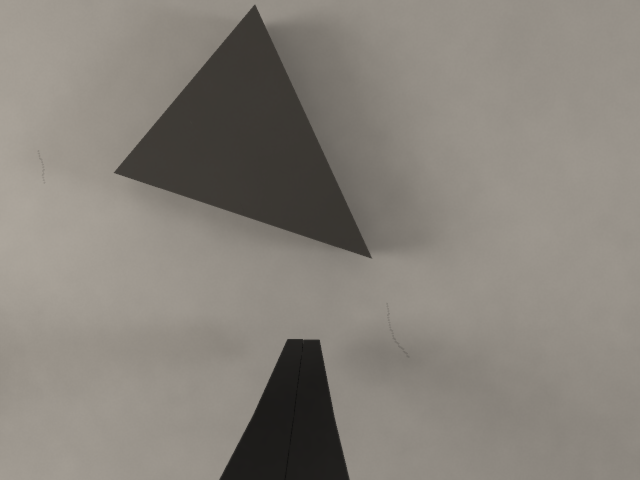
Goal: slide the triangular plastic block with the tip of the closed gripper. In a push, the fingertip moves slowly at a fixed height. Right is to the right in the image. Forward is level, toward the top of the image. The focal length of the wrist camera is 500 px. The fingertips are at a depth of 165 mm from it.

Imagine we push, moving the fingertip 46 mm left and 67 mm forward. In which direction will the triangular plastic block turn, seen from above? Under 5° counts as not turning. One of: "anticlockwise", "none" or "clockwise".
clockwise

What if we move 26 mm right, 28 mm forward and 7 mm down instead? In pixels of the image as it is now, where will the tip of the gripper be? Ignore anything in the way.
(382, 267)

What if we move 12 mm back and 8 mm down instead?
(305, 380)

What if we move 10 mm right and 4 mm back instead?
(334, 365)

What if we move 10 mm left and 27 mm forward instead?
(272, 272)

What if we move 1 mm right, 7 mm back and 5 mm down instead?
(309, 368)
